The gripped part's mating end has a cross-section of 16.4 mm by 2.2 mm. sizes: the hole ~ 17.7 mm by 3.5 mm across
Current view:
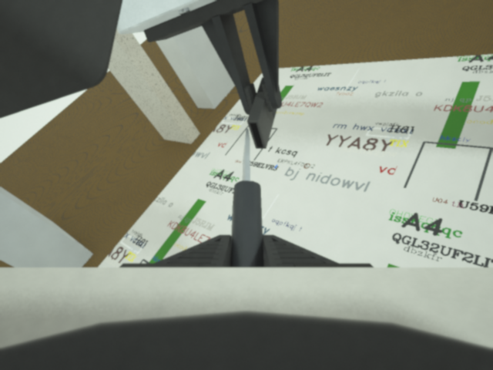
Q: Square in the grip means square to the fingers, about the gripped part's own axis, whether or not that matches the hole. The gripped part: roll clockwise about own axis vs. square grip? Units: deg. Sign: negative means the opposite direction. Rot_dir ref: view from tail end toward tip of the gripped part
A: 5
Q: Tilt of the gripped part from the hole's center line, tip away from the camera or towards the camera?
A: Away
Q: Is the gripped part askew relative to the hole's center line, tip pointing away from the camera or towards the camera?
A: Away
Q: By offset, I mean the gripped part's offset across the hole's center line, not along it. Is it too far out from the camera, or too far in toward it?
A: Too far out from the camera, 1 mm.
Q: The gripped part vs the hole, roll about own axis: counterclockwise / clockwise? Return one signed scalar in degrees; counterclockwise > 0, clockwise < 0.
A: -19
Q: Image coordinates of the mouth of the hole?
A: [256, 135]
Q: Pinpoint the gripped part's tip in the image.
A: [246, 139]
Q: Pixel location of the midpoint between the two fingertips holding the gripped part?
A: [246, 250]
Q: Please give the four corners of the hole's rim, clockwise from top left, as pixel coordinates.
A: [249, 123], [256, 123], [263, 147], [257, 147]
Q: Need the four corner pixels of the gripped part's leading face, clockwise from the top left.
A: [246, 128], [248, 128], [246, 149], [243, 149]
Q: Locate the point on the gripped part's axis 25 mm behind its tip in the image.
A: [246, 177]
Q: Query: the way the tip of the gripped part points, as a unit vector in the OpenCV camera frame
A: [0.00, -0.78, 0.62]
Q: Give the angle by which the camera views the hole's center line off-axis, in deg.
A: 48
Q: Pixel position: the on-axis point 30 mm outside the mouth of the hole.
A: [242, 183]
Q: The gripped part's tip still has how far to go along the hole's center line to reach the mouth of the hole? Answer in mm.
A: 3 mm
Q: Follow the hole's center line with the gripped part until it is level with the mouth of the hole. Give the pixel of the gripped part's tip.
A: [247, 134]
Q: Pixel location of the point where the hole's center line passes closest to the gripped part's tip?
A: [255, 140]
